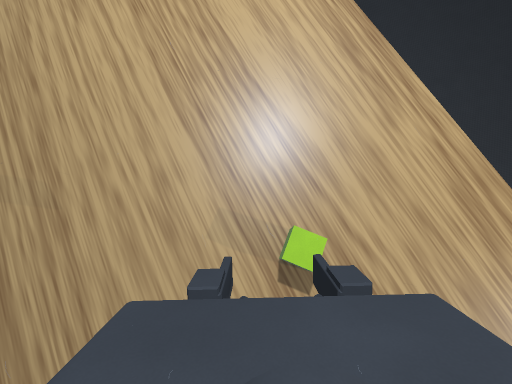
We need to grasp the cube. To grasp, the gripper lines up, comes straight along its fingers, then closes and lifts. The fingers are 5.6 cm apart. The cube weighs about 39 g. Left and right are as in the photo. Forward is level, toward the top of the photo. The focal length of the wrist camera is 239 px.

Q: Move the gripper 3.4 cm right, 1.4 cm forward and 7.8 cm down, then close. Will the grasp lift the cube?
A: Yes.
